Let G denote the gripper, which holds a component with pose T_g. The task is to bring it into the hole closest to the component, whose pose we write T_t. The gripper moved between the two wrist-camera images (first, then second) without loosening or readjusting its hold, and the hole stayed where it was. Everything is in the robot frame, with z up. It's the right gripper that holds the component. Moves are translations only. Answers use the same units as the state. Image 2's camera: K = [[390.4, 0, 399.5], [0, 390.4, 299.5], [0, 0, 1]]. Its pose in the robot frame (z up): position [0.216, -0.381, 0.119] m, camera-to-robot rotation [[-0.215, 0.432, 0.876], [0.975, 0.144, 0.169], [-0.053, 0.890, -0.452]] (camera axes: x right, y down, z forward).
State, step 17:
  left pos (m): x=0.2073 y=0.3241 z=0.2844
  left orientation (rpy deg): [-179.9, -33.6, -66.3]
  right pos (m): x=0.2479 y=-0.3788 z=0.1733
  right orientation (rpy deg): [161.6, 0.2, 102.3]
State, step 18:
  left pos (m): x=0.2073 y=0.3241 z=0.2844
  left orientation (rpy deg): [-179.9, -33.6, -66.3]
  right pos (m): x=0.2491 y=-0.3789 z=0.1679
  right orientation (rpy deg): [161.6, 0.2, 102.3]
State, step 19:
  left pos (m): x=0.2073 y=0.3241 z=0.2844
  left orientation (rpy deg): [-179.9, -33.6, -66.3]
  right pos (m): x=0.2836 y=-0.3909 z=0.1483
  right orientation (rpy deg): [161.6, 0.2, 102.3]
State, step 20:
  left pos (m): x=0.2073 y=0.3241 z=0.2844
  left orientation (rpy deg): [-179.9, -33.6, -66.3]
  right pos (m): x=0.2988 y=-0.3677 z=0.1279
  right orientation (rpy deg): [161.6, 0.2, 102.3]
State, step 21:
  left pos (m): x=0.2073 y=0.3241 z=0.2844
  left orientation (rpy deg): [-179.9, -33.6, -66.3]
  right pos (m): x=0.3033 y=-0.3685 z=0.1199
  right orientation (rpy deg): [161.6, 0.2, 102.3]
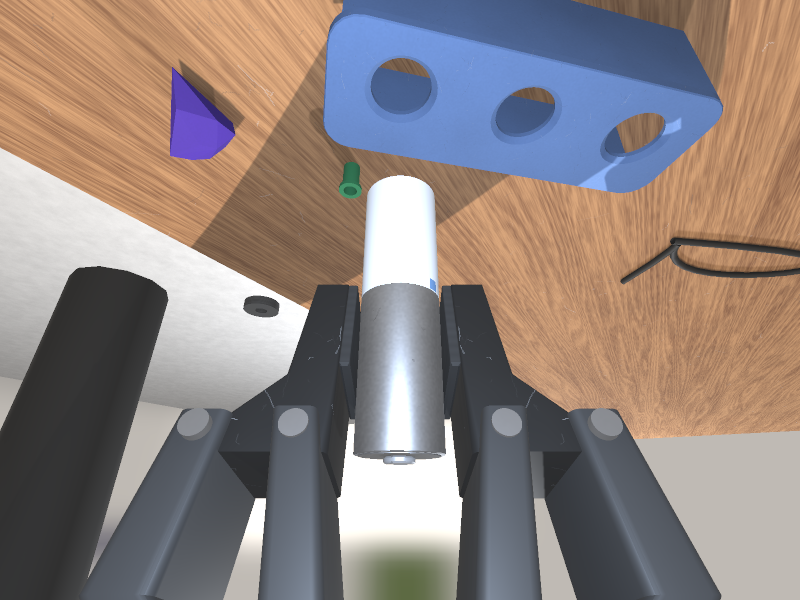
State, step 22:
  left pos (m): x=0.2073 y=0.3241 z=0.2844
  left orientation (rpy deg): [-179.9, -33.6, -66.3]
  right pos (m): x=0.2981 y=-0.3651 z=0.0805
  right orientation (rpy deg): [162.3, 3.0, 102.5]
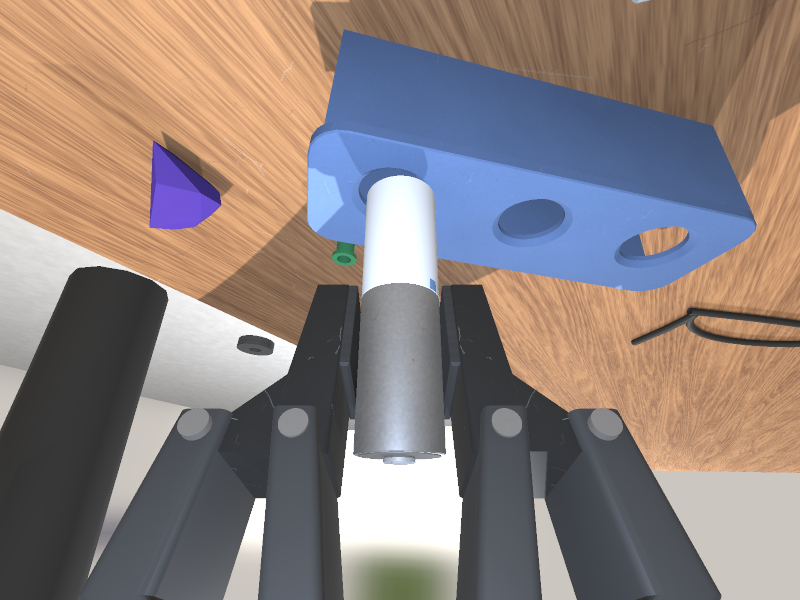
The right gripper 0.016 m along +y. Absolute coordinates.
x=0.2981 y=-0.3491 z=0.0805
